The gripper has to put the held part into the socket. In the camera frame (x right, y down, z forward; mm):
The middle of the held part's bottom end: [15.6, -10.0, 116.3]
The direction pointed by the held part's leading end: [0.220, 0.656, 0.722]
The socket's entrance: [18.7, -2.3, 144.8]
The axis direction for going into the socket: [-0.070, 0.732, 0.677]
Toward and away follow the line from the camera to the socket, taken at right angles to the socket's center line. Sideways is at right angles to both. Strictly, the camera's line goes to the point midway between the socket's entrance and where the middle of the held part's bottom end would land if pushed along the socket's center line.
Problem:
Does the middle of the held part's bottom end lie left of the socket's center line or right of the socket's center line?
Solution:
left
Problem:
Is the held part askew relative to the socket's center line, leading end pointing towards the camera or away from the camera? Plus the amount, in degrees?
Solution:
away, 9 deg
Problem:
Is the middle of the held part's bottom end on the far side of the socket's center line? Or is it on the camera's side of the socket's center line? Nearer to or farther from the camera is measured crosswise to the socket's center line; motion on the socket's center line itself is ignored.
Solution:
camera's side
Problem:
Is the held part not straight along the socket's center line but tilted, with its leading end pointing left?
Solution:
no
